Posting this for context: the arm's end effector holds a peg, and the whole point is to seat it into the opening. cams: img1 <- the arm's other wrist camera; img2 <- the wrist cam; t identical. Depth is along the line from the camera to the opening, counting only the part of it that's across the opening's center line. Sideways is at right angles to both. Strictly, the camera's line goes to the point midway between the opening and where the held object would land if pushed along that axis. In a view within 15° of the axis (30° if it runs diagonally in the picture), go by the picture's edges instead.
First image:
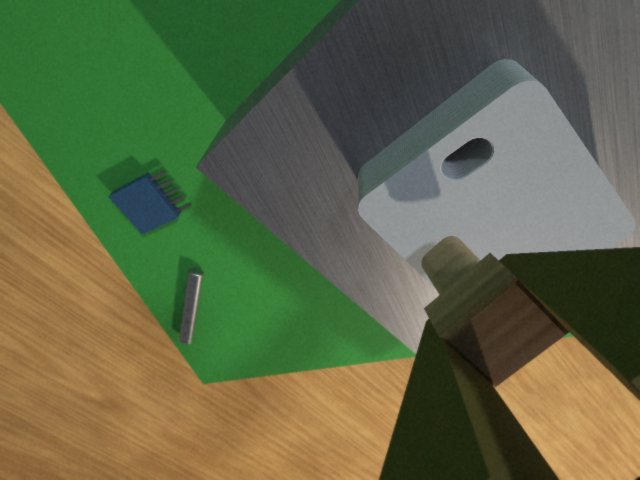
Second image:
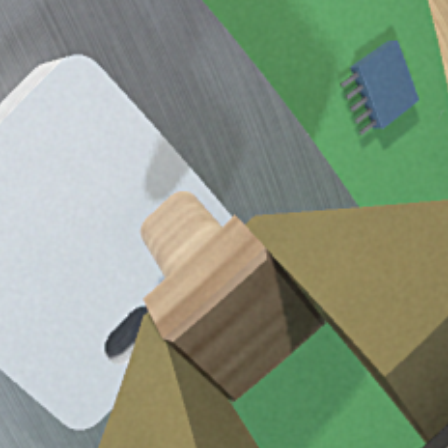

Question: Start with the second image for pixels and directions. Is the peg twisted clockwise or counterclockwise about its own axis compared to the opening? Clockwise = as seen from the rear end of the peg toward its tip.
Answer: counterclockwise

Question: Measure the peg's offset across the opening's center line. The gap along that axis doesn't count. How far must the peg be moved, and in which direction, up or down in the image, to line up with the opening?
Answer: 25.8 mm down

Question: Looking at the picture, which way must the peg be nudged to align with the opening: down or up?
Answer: Down

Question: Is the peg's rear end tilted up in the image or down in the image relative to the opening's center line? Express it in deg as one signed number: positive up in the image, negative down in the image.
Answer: -16

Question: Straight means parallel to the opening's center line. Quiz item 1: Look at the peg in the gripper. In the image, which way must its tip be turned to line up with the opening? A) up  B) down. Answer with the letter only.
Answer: B
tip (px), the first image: (442, 255)
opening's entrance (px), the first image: (466, 159)
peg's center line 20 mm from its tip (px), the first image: (465, 285)
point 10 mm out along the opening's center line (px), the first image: (474, 176)
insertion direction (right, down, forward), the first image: [0.09, -0.58, 0.81]
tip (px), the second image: (169, 219)
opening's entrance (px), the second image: (133, 335)
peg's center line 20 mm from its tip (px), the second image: (201, 263)
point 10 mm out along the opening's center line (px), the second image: (150, 349)
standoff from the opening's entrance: 9.4 mm
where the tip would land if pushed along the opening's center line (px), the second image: (151, 213)
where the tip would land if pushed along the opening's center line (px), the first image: (437, 237)
